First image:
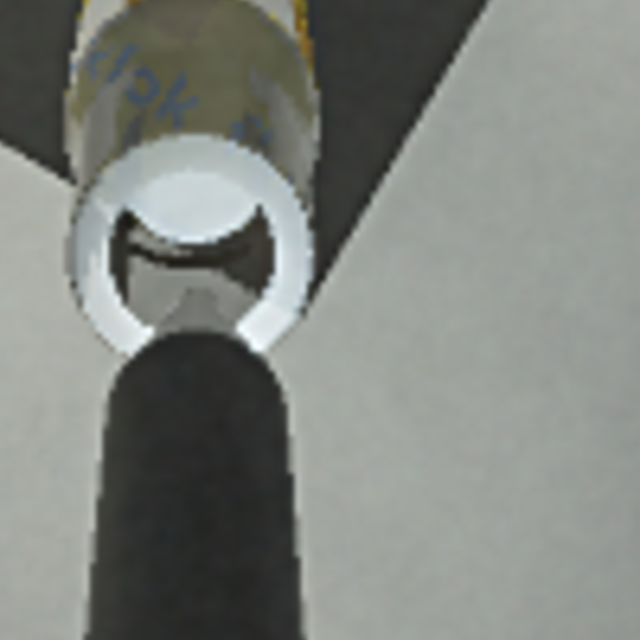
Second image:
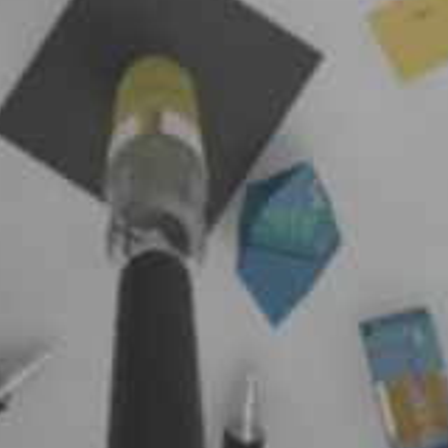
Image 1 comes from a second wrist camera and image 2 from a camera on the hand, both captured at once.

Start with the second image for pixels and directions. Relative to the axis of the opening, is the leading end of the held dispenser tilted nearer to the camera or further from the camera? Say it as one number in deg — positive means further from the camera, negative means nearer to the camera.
-1
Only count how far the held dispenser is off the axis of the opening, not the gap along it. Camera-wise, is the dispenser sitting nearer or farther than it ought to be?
nearer
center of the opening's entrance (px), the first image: (192, 255)
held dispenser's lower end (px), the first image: (197, 302)
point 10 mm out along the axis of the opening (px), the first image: (191, 310)
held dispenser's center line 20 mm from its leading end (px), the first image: (196, 424)
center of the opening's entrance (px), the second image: (156, 243)
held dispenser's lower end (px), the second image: (154, 234)
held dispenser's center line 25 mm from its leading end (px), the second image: (155, 302)
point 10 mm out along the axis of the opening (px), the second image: (156, 267)
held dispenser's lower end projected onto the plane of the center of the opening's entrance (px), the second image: (154, 229)
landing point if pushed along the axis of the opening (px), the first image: (197, 289)
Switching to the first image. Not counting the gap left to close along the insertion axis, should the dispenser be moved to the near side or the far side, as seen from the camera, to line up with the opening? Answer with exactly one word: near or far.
near
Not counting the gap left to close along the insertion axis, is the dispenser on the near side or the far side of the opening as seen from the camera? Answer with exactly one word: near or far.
far
